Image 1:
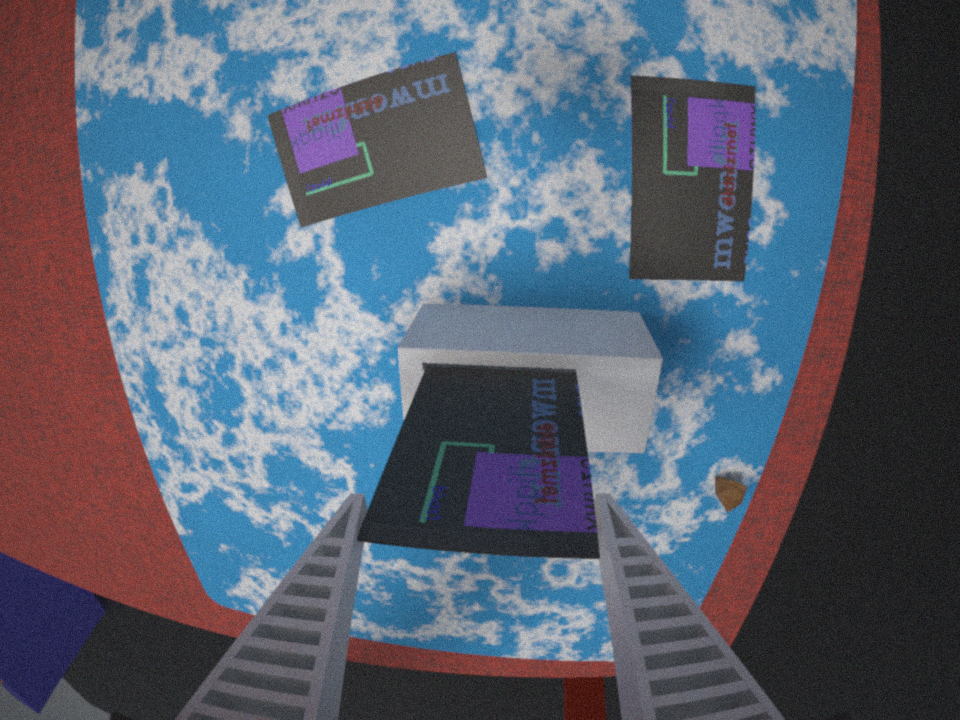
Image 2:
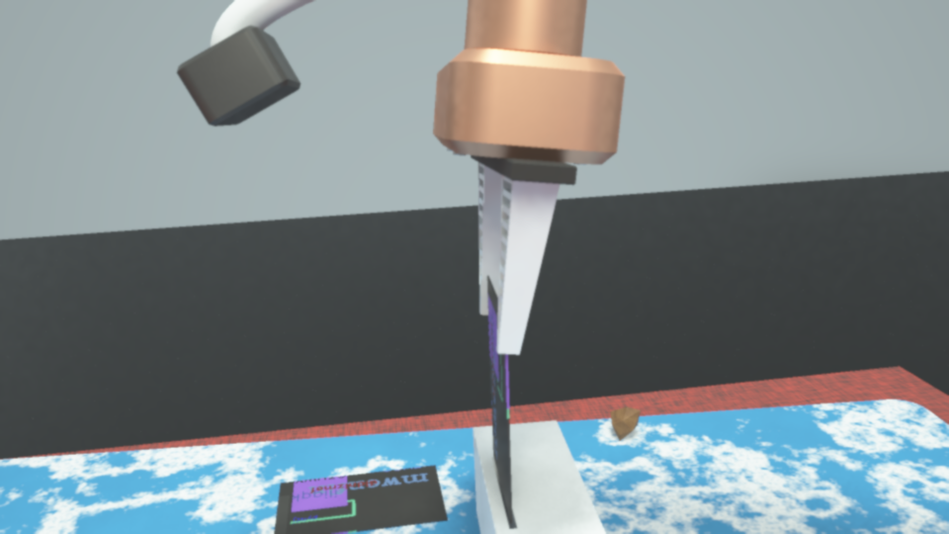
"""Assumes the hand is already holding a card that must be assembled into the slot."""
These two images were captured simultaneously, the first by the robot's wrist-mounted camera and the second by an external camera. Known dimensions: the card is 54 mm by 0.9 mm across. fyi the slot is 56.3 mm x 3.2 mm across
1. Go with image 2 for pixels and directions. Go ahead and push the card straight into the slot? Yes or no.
Yes. It's lined up and straight, so guide it straight in.
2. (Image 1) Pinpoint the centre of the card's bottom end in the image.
(501, 370)
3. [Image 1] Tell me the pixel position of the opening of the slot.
(499, 369)
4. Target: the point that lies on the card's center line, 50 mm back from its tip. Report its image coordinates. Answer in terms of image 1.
(489, 454)
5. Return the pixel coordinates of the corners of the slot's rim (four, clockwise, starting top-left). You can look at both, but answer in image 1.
(422, 362), (577, 369), (577, 377), (422, 370)
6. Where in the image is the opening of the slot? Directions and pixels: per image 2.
(503, 490)
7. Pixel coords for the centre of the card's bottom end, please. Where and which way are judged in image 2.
(502, 487)
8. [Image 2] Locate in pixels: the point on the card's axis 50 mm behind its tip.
(498, 378)
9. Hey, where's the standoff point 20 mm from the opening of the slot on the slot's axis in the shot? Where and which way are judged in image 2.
(502, 447)
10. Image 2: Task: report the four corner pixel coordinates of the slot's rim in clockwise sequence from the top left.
(491, 457), (498, 456), (517, 528), (509, 529)
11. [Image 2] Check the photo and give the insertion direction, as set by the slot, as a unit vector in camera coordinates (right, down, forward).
[0.04, 0.96, 0.27]
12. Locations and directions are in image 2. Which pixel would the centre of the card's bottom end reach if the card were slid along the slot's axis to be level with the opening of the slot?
(502, 489)
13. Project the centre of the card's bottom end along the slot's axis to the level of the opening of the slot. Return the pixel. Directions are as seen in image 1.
(501, 368)
